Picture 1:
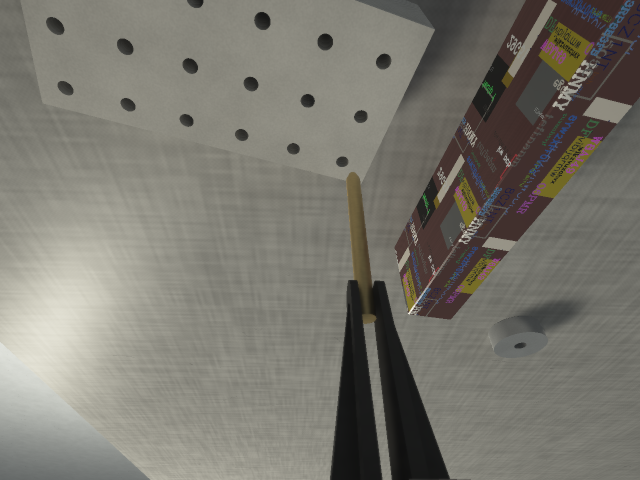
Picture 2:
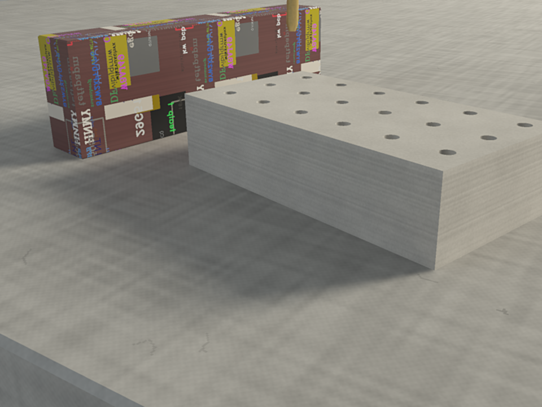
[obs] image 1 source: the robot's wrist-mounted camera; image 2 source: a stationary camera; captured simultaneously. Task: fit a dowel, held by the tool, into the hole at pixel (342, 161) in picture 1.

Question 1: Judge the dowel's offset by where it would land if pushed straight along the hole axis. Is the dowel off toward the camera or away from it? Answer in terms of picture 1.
toward
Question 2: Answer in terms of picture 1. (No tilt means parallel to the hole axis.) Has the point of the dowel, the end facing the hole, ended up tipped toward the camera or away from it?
Toward the camera
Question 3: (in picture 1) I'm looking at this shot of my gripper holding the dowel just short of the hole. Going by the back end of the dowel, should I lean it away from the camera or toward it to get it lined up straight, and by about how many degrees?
Toward the camera, 3°
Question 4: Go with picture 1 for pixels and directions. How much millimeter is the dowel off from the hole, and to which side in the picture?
3.6 mm to the right
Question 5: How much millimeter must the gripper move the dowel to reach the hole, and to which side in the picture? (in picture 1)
3.6 mm to the left
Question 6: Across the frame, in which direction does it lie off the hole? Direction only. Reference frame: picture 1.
right
